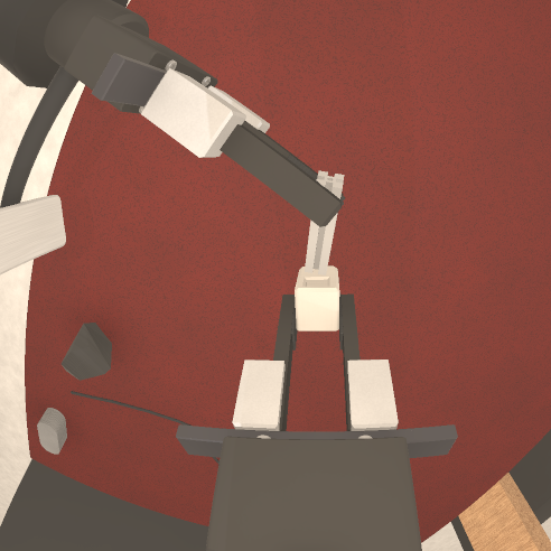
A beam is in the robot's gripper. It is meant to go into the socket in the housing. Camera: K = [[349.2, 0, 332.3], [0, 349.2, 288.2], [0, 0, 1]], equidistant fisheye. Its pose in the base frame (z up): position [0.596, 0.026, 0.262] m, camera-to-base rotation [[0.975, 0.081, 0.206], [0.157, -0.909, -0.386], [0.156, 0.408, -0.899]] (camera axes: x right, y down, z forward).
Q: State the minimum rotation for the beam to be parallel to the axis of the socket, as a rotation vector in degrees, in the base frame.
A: [-29, -4, 4]

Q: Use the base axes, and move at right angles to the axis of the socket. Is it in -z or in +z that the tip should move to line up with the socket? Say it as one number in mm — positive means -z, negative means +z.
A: 0.9

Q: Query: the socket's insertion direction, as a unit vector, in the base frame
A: [0.15, -0.99, 0.04]

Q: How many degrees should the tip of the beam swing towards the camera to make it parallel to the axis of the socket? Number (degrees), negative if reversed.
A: 29

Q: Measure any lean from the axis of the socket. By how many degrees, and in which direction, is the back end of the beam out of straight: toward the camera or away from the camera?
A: 29°, toward the camera

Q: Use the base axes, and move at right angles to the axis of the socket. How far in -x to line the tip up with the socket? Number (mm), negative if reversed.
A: 0.1

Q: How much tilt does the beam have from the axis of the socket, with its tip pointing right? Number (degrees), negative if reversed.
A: -7

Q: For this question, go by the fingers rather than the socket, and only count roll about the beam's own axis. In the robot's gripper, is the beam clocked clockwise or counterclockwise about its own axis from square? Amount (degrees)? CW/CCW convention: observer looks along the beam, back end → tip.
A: 3° counterclockwise

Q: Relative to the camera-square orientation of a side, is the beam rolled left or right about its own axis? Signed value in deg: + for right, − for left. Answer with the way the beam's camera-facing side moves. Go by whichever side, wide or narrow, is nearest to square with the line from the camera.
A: -1
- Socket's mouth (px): (316, 281)
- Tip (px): (316, 265)
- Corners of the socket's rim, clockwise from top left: (306, 277), (327, 277), (327, 285), (305, 285)
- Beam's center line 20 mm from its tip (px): (321, 234)
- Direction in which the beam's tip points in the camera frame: [-0.14, 0.63, 0.76]
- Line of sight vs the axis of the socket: 69°
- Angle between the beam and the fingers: 66°
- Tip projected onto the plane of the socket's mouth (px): (316, 281)
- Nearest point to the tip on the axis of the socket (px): (316, 265)
